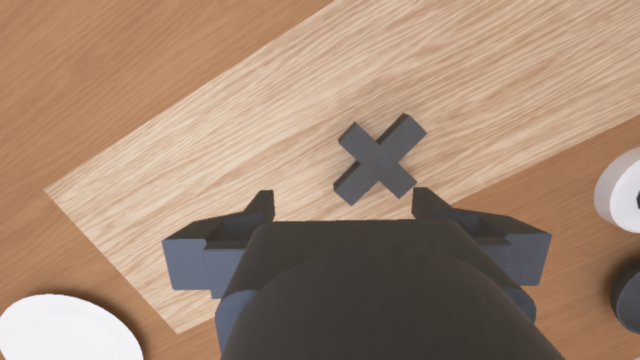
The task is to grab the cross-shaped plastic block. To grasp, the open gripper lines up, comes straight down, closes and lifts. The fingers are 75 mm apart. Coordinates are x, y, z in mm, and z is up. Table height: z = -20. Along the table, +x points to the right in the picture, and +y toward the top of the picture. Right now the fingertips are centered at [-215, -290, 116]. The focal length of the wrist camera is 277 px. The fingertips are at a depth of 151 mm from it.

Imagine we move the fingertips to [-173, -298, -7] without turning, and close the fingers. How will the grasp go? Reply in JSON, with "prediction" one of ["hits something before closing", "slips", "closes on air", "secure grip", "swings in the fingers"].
{"prediction": "secure grip"}

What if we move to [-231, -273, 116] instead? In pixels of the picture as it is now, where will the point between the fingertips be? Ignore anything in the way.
[313, 172]

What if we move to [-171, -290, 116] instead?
[422, 201]

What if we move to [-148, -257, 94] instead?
[457, 136]

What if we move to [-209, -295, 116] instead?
[353, 210]
